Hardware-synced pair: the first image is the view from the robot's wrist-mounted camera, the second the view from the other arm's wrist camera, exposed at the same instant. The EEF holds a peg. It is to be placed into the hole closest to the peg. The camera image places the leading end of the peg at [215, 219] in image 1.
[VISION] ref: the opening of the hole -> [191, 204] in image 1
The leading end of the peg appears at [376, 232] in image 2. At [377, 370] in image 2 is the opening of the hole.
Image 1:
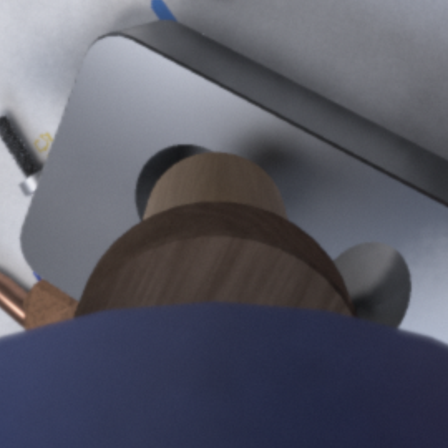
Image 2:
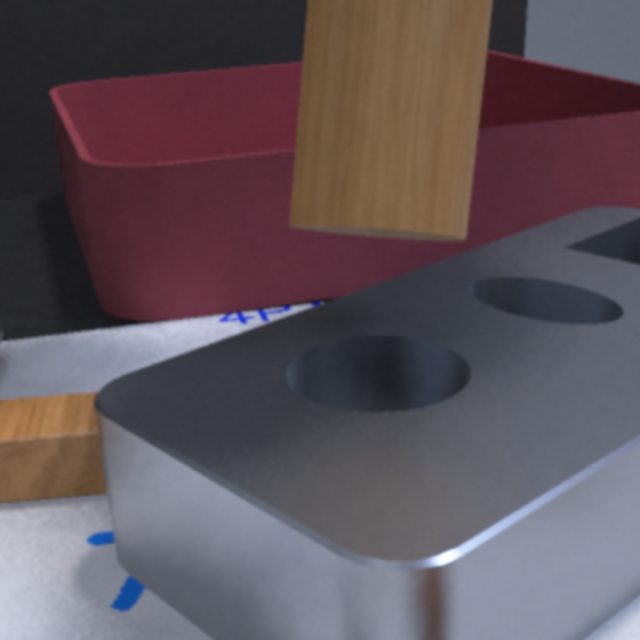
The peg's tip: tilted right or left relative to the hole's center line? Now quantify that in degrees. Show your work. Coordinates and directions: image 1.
Tip at [215, 219]
30 mm back along its center line: [215, 288]
If it were straight, that would be at [151, 286]
The difference has a component of 60.5 px right
At about 5.91 px/mm, that's 60.5 / 5.91 = 10.2 mm
Its rear end leans asin(10.2 / 30) = 20° that way, so its tip points left
Answer: Left, 20°
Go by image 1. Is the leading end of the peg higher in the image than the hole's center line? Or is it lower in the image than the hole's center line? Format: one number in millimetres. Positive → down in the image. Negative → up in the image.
-4.7
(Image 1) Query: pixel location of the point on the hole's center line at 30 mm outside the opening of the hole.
[132, 257]
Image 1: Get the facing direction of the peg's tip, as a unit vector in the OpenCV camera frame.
[0.00, -0.18, 0.98]
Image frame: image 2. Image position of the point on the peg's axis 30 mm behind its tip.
[396, 33]
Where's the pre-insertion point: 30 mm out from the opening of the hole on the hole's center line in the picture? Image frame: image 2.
[377, 174]
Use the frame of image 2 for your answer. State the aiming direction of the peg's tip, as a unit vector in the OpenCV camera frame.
[-0.08, 0.99, 0.15]
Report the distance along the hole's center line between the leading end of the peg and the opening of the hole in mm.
17.8 mm
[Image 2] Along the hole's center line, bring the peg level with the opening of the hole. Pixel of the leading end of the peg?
[376, 337]
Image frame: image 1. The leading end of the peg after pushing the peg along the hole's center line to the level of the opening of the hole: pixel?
[243, 190]
